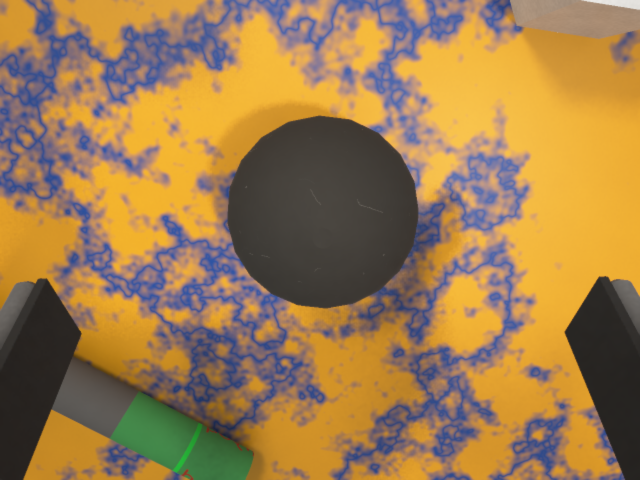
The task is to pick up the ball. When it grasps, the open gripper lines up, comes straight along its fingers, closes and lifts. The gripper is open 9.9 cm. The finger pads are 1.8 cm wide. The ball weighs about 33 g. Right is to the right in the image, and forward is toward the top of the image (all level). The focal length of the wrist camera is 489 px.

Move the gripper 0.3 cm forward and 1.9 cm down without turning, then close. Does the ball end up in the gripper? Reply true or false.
false

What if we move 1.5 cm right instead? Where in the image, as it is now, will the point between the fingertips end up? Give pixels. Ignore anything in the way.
[401, 305]

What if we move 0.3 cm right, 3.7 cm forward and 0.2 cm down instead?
[340, 108]

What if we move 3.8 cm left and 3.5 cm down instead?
[176, 252]

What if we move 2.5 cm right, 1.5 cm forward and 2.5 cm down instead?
[429, 204]

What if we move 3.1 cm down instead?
[322, 256]

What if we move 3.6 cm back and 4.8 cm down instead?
[322, 352]

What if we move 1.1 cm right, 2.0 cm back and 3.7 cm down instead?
[363, 317]

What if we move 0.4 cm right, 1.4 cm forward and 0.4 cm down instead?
[341, 228]
